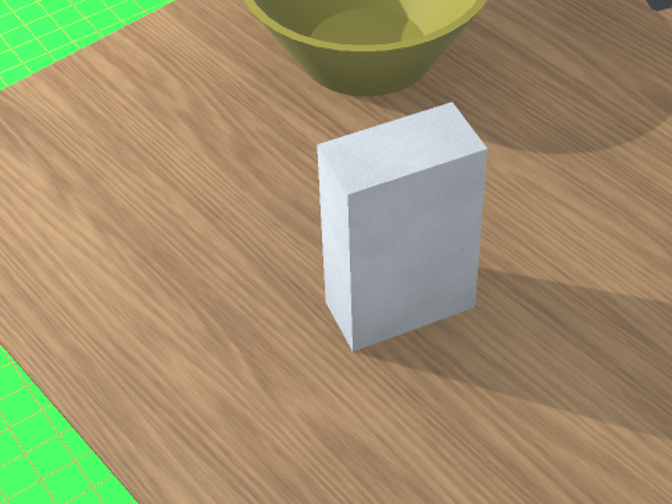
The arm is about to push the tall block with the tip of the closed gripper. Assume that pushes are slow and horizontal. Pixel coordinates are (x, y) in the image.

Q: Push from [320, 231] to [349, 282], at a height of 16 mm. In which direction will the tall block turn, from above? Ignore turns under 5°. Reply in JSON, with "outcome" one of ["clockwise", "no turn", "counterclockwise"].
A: {"outcome": "counterclockwise"}

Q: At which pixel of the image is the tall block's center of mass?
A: [400, 231]
